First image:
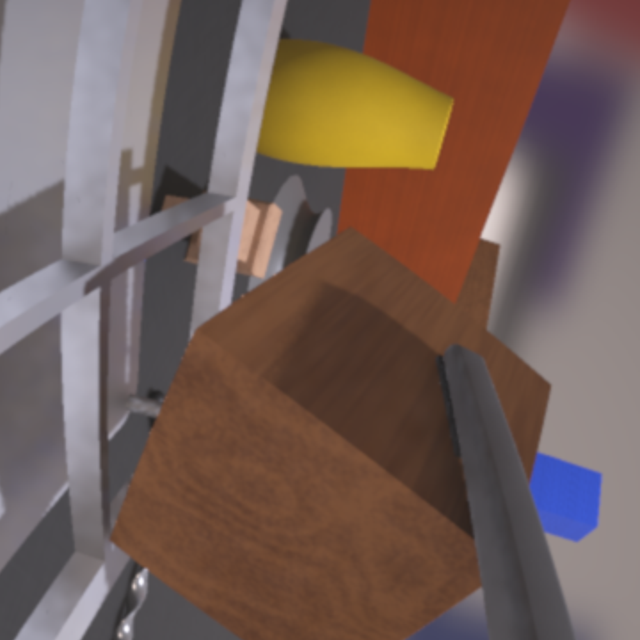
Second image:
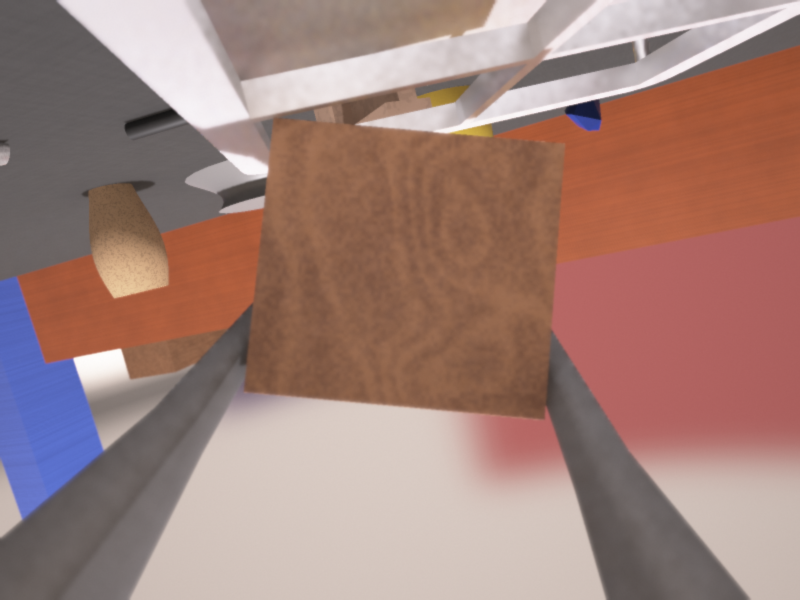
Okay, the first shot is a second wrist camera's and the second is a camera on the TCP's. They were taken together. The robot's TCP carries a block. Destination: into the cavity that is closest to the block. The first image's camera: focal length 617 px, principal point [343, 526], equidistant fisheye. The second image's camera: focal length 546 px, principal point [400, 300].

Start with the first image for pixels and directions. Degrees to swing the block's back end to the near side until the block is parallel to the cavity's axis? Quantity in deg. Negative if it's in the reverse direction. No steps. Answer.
3
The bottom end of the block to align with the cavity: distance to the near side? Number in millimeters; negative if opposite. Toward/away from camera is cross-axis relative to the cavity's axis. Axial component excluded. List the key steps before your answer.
The first image: leading end at [227, 376], cavity at [171, 366]
The second image: leading end at [415, 173], cavity at [380, 124]
Let g be the gap along the axis, d the offset away from the first image's camera, and s the offset downward in the first image
s ≈ -0.8 mm
In the first image it looks 11.0 mm out along the axis: 0.94 g + 0.33 d = 11.0
In the second image it looks 5.6 mm across the axis (right is positive): -0.62 d - 0.79 s = 5.6
Solving: g = 14.5 mm, d = -8.0 mm
Final answer: -8.0
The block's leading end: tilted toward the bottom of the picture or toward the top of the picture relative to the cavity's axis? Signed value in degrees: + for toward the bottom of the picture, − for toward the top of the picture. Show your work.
Leading end at [227, 376]
50 mm back along its center line: [429, 529]
If it were straight, that would be at [475, 446]
The difference has a component of 93.9 px toward the bottom of the picture
At about 5.09 px/mm, that's 93.9 / 5.09 = 18.4 mm
Its back end leans asin(18.4 / 50) = 22° that way, so its leading end points toward the top of the picture
Final answer: -22
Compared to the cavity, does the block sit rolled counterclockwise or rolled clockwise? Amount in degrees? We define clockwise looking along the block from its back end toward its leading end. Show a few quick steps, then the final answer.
Across its leading end, its midline runs from [183, 461] to [289, 264]
Matched to the cavity, that would run from [175, 469] to [298, 259]
So it's rolled about 7° counterclockwise
Final answer: Counterclockwise, 7 degrees
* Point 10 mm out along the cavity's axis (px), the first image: [215, 377]
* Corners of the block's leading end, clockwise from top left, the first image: [195, 328], [350, 226], [243, 401], [108, 540]
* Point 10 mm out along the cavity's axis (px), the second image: [389, 163]
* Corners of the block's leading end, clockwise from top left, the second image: [273, 117], [565, 143], [507, 210], [317, 192]
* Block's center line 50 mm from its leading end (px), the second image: [396, 378]
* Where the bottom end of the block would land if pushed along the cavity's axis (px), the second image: [401, 114]
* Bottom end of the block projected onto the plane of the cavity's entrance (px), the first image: [160, 359]
